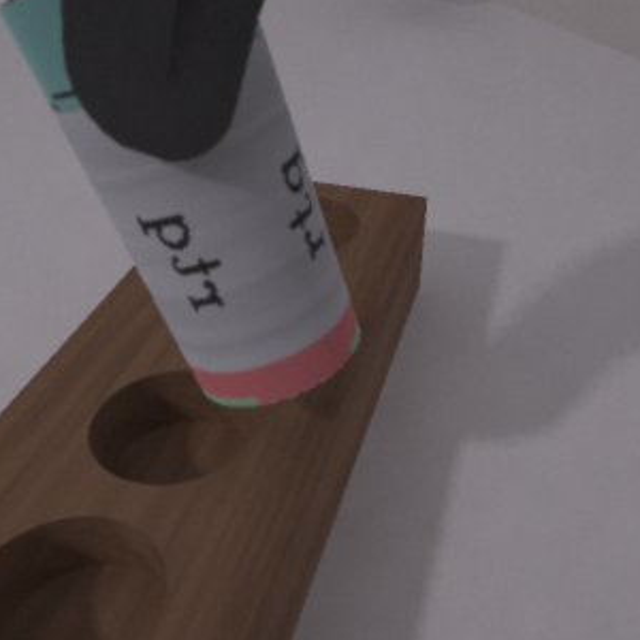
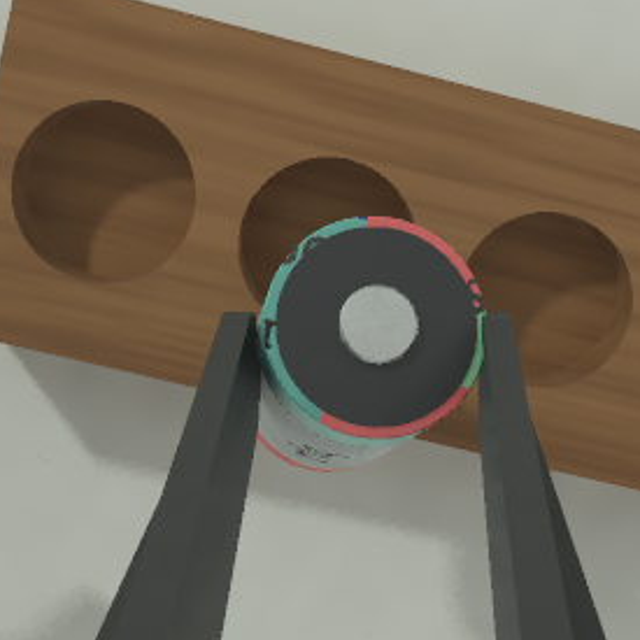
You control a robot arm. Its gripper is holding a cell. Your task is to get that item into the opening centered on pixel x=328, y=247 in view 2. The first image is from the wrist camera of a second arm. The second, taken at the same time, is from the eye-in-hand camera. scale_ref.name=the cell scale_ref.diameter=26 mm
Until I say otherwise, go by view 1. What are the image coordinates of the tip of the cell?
(280, 356)
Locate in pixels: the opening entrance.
(173, 423)
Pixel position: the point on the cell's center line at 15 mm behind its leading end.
(242, 266)
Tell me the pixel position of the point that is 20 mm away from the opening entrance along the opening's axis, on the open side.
(146, 326)
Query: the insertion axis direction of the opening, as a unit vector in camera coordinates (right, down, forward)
[-0.02, 0.65, 0.76]
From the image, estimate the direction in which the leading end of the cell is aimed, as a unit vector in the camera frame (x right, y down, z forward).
[0.27, 0.70, 0.66]
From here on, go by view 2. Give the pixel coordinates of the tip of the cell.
(326, 385)
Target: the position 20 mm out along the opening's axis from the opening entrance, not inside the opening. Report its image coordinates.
(329, 255)
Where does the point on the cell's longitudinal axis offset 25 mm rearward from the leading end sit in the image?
(348, 359)
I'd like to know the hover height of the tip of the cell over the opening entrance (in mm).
15.3 mm
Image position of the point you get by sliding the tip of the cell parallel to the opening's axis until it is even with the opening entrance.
(325, 370)
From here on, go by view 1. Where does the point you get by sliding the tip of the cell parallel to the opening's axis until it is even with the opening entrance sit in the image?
(287, 427)
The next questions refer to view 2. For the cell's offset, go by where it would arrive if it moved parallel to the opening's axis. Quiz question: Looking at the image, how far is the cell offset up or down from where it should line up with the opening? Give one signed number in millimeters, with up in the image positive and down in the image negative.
-19.7 mm
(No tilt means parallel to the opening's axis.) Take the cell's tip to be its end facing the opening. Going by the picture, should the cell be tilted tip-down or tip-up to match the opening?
tip-up
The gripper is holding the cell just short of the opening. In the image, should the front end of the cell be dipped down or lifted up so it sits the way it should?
up
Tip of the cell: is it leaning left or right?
Left.
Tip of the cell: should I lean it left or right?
Right.
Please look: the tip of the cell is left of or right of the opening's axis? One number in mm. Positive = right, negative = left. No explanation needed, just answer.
-0.6
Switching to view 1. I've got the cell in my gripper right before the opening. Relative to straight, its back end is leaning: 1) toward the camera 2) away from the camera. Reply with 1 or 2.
2
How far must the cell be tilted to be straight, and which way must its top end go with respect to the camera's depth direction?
11 degrees, top end toward the camera
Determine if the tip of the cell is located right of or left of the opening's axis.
Right
